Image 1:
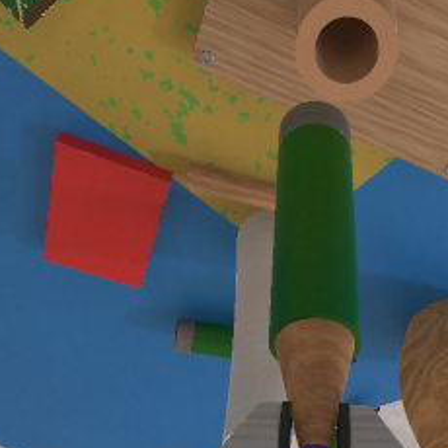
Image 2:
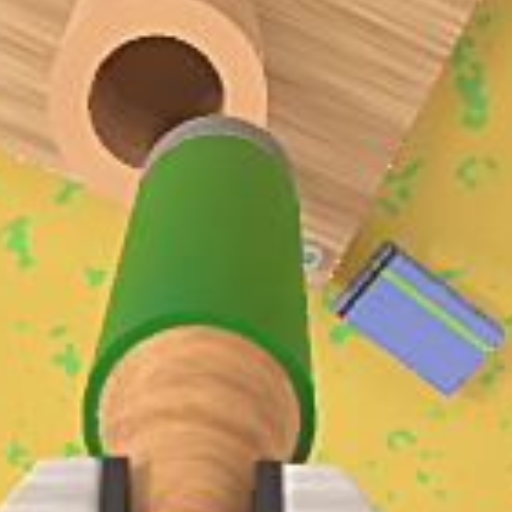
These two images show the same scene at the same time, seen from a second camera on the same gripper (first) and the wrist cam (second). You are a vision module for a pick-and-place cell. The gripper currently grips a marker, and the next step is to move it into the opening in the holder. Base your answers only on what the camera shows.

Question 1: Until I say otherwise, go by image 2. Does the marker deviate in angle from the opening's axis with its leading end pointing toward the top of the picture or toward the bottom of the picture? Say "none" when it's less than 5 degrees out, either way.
none
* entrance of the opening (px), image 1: [346, 51]
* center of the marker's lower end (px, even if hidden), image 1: [314, 132]
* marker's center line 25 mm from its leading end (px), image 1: [314, 194]
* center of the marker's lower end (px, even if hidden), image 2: [218, 192]
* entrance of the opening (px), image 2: [157, 105]
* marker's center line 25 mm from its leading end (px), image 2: [213, 253]
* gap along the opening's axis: 43 mm
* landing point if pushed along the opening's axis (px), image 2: [218, 103]
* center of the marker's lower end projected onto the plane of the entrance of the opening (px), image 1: [318, 52]
